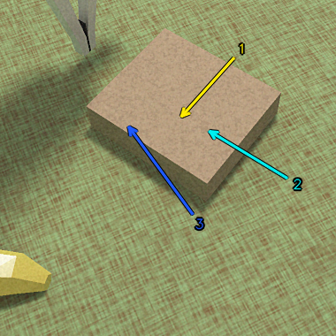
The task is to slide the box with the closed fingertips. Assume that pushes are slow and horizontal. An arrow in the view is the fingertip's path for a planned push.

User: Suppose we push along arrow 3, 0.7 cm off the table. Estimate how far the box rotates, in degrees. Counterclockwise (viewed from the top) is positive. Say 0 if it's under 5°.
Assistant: -10

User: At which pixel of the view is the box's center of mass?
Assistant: (184, 109)

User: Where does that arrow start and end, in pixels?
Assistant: From (192, 213) to (129, 127)
